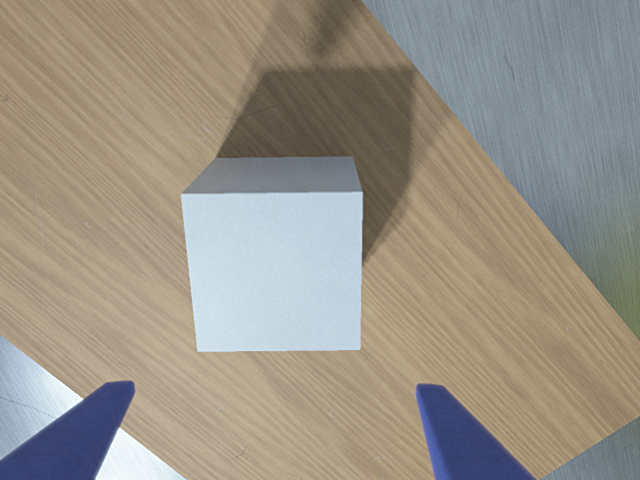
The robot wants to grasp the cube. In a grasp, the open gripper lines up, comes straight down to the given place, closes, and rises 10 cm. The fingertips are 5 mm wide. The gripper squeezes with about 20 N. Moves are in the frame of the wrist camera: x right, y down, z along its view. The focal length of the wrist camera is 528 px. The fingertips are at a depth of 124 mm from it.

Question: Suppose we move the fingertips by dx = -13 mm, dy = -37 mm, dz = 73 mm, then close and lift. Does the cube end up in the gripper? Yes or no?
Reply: No

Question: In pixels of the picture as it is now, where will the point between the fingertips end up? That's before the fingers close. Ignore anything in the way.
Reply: (256, 234)

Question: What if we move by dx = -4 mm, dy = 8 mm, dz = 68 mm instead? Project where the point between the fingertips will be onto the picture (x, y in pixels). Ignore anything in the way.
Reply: (279, 357)

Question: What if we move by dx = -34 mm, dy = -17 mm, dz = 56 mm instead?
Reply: (189, 291)
